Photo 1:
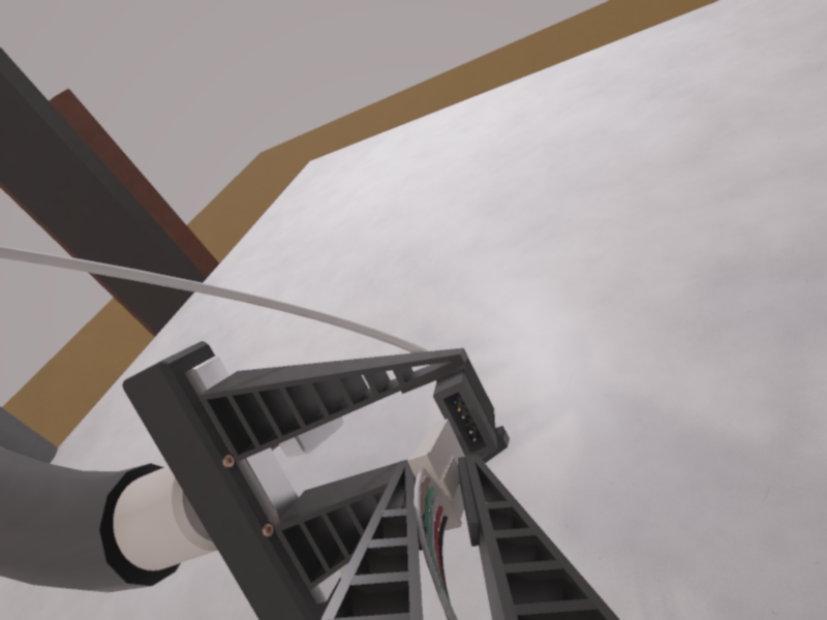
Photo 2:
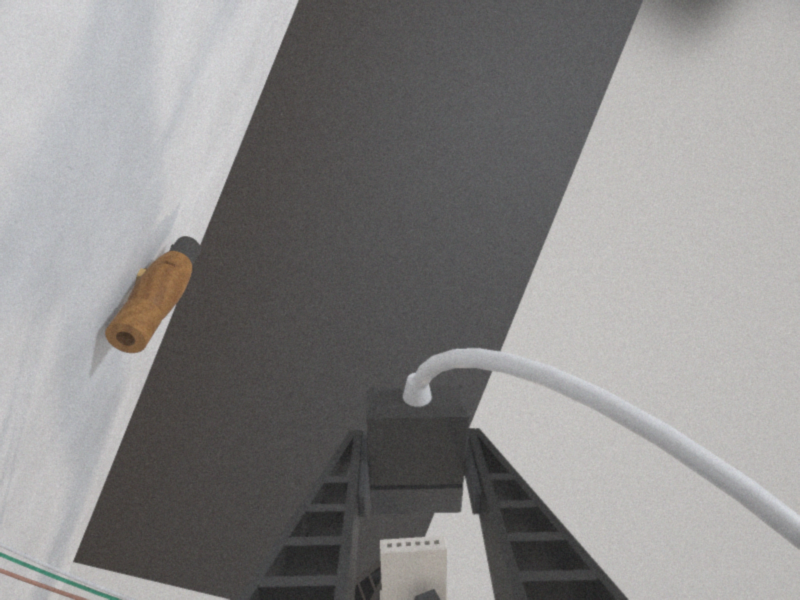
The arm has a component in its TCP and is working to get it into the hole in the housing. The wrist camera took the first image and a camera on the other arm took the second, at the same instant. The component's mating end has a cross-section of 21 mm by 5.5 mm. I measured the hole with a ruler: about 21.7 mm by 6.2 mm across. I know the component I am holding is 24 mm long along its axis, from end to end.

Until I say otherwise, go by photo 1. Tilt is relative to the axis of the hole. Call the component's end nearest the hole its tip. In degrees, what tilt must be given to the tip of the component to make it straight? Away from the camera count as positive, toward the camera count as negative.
+5°
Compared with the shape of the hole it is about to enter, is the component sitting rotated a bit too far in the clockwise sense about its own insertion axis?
Yes
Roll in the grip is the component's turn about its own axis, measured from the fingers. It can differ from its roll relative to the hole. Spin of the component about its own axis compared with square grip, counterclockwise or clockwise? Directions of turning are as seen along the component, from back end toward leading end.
Counterclockwise
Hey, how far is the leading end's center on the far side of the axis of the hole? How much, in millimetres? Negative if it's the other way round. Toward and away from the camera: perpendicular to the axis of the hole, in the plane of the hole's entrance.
+2
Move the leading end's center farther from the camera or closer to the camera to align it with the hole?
Closer
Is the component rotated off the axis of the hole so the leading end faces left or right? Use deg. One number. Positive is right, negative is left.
+9
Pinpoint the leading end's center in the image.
(453, 450)
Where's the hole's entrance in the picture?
(464, 422)
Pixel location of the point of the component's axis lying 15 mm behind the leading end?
(442, 475)
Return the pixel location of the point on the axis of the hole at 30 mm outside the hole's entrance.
(461, 462)
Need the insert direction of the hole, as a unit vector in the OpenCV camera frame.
[0.12, -0.18, 0.98]
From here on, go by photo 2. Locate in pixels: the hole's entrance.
(415, 497)
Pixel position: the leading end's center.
(413, 543)
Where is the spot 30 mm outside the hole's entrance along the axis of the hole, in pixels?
(414, 556)
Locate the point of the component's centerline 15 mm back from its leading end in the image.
(413, 579)
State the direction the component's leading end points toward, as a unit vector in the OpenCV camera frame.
[-0.02, -0.93, -0.36]
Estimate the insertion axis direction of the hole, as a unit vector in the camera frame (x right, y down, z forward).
[0.00, -0.85, -0.52]
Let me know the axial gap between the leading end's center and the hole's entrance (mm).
18
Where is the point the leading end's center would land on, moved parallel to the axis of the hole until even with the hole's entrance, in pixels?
(413, 507)
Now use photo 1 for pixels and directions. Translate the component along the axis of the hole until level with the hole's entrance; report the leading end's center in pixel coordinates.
(456, 428)
